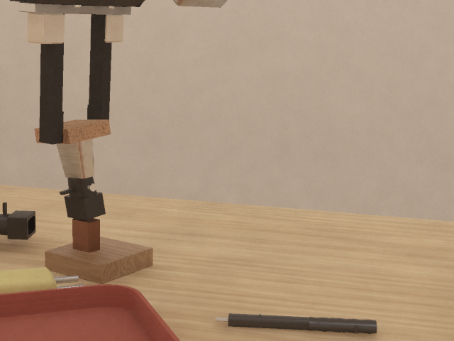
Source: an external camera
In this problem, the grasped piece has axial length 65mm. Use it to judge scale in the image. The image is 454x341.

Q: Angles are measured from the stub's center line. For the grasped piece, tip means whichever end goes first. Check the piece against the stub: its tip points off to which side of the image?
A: Right
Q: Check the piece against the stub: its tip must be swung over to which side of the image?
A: Left
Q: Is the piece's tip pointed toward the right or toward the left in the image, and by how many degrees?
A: Toward the right, 9°
